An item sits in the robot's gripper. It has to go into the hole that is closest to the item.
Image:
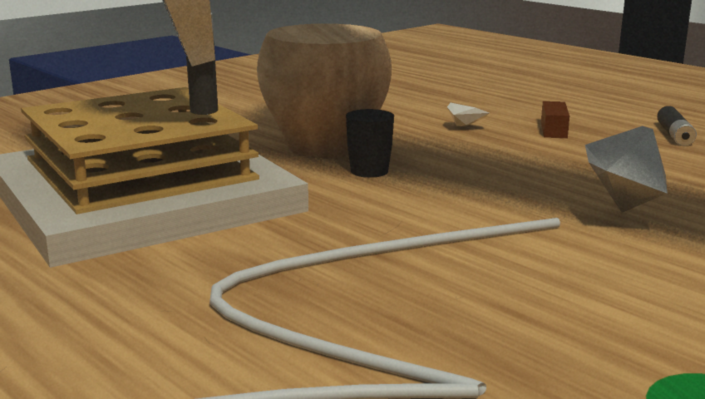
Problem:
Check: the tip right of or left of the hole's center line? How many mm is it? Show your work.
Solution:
Tip at (204, 111), hole at (203, 121)
Gap along the axis ≈ 6.9 mm
Pushed straight in, it lands at (205, 124)
Its miss has a component of 1.8 px right
Scale that way ≈ 1.95 px/mm
Offset = 1.8 / 1.95 = 0.9 mm
=> right, 0.9 mm
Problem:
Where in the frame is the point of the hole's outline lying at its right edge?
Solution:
(217, 120)
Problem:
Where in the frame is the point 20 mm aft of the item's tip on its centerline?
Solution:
(201, 73)
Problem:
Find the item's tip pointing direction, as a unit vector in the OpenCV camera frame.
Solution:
[0.00, 0.92, 0.38]
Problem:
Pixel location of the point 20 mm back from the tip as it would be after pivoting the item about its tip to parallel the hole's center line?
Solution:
(202, 72)
